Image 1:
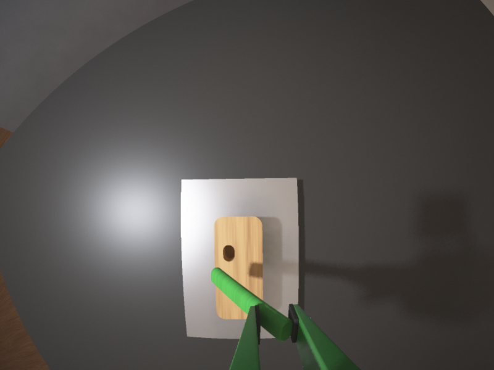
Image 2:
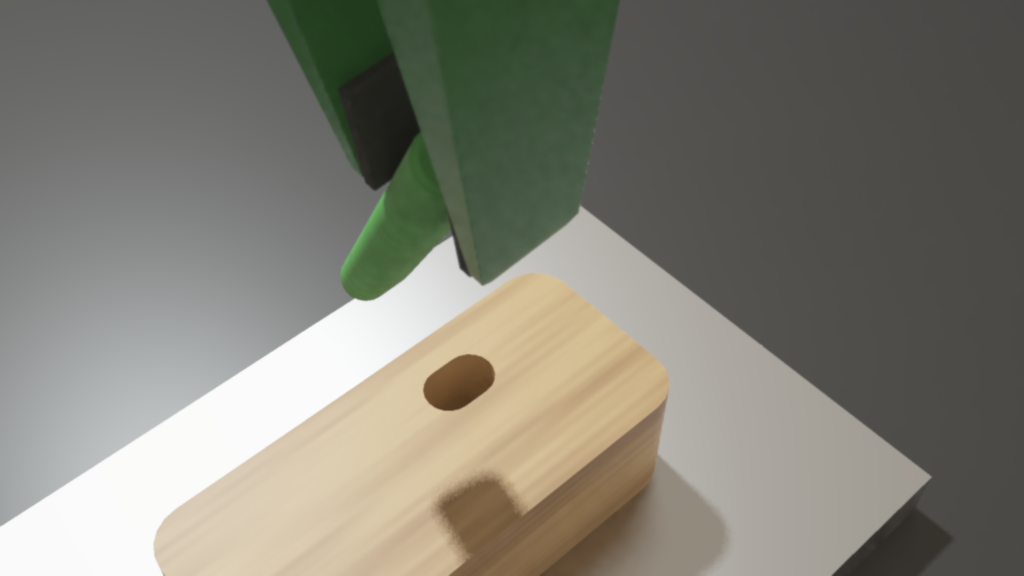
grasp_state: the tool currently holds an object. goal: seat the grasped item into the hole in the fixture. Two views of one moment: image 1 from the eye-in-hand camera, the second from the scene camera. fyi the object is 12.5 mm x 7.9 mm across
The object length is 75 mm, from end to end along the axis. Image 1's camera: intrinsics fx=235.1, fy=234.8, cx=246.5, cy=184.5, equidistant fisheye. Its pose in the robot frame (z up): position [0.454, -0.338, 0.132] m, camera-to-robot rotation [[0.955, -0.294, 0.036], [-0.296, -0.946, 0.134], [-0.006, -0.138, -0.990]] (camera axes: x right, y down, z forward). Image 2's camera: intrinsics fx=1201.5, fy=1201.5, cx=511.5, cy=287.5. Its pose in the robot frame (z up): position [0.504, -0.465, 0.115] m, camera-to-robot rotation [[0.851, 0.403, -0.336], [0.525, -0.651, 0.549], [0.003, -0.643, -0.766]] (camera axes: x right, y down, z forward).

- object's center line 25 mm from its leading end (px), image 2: (398, 239)
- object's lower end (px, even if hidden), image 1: (215, 275)
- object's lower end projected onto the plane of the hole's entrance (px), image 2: (392, 391)
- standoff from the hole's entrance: 33.8 mm
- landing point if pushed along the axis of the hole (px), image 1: (221, 265)

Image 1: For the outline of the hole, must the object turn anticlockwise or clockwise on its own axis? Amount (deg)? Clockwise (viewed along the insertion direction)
1° anticlockwise

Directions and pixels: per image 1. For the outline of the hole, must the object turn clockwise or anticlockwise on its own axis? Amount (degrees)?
1° anticlockwise
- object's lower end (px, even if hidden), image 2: (376, 269)

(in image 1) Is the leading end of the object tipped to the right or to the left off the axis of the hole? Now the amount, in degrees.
32° left

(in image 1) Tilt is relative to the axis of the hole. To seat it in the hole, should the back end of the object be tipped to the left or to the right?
left
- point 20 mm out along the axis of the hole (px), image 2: (455, 313)

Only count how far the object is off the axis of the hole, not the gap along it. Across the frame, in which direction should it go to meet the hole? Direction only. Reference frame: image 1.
right
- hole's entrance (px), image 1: (228, 253)
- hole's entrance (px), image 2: (459, 382)

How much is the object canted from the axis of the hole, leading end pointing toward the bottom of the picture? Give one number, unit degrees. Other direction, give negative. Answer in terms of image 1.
-9

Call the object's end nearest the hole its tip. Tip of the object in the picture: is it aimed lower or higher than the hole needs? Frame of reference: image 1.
higher
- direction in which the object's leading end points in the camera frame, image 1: [-0.53, -0.04, 0.85]

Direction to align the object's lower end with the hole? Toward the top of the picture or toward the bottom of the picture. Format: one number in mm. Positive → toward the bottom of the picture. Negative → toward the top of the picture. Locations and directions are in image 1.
-10.5

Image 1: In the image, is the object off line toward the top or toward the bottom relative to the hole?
Toward the bottom

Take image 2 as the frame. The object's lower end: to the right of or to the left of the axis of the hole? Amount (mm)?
12.2 mm left
